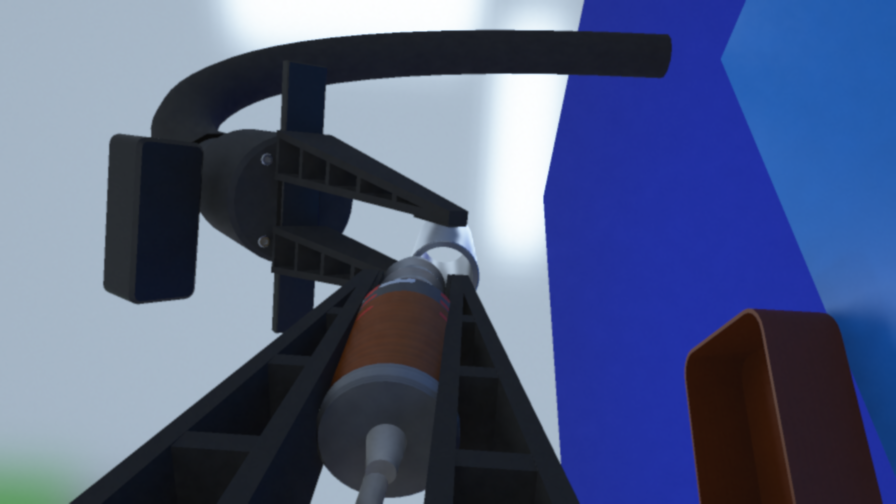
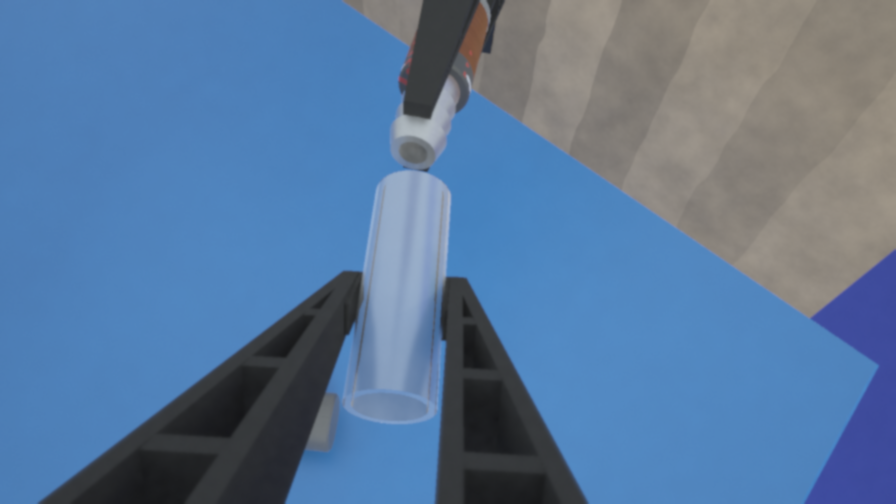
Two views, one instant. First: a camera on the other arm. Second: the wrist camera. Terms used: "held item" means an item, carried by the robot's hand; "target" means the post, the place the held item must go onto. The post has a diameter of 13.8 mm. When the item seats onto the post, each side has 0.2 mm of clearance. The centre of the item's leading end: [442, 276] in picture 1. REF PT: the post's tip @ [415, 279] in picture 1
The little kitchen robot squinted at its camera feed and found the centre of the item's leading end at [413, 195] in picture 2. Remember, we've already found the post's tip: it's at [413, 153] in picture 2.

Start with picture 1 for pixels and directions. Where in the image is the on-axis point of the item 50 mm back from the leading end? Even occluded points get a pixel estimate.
[445, 241]
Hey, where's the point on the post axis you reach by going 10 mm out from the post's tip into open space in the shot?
[417, 263]
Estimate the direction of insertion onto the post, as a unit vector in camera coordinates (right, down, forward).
[-0.01, 0.32, -0.95]
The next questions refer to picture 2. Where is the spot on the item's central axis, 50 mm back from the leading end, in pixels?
[390, 401]
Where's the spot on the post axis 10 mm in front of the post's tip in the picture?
[402, 184]
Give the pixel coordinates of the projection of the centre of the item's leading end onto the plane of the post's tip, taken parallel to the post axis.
[420, 172]
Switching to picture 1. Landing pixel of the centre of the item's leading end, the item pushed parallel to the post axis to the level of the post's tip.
[442, 288]
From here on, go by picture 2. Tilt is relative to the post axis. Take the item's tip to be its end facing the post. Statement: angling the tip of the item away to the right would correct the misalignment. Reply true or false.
true
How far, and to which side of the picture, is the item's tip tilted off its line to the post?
8° to the left
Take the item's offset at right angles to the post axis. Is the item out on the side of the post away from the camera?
Yes
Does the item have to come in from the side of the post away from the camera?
Yes
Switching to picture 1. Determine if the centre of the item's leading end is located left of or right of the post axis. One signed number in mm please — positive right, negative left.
+6.2
